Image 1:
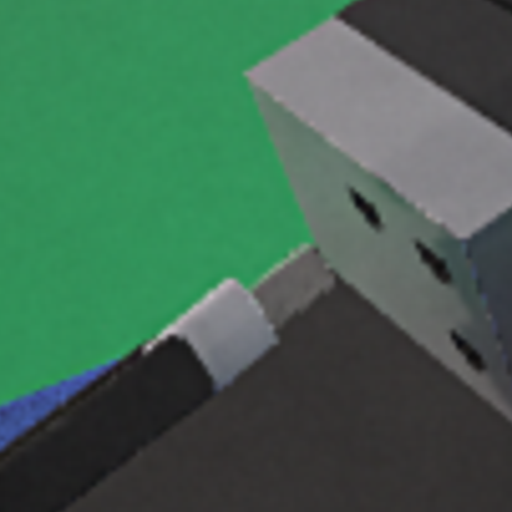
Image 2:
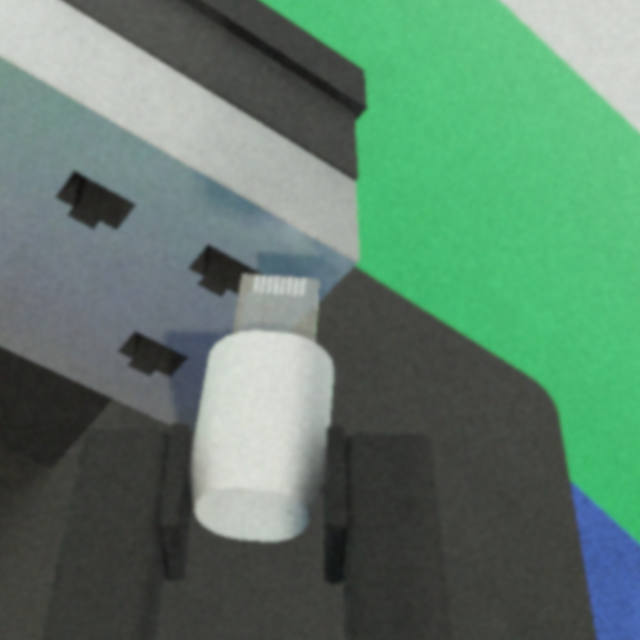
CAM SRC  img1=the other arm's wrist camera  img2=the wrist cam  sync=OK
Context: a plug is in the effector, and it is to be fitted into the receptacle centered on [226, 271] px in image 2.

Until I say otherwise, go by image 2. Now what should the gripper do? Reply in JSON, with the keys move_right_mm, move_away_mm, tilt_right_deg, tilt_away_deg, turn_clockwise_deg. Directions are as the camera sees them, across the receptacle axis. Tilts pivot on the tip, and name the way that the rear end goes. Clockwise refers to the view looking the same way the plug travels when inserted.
{"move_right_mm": -9.2, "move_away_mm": 15.0, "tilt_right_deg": 4, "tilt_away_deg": -4, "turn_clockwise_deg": 35}
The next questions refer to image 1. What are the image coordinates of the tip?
[317, 258]
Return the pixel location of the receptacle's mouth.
[433, 261]
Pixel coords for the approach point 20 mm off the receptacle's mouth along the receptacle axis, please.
[352, 319]
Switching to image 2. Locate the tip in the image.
[280, 290]
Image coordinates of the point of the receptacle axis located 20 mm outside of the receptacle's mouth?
[218, 349]
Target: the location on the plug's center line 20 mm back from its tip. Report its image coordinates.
[267, 390]
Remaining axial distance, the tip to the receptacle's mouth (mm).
21.7 mm
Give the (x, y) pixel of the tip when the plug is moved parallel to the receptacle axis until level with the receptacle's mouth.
[283, 206]
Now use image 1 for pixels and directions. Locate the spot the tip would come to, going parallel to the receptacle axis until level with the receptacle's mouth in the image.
[408, 194]
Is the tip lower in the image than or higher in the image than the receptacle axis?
higher
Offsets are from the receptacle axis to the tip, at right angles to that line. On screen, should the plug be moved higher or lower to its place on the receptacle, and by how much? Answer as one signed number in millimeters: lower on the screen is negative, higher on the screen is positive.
-13.5 mm
